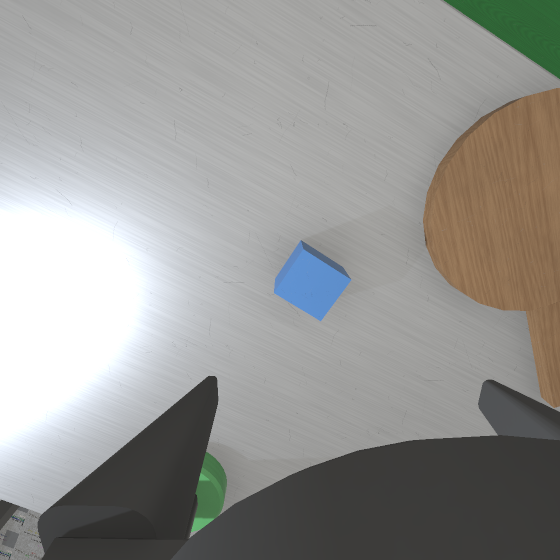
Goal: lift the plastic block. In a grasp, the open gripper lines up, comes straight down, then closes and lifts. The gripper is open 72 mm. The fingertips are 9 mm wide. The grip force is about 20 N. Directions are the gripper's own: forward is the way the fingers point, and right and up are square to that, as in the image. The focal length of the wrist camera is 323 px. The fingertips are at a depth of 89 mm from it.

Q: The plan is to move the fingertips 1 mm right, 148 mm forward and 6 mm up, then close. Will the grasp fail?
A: Yes

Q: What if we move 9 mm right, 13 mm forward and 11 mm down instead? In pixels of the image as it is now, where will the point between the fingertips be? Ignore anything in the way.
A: [366, 395]

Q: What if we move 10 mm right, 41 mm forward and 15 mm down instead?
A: [351, 361]
